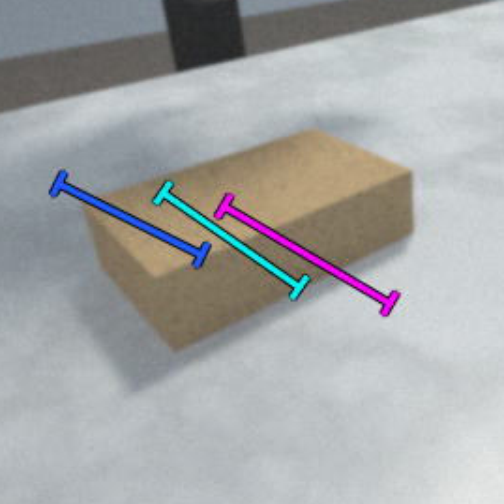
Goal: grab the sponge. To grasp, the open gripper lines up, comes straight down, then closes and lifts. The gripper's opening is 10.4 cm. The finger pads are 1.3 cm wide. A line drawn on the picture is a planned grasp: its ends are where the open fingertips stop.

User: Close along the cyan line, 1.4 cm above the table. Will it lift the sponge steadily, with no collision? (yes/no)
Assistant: yes
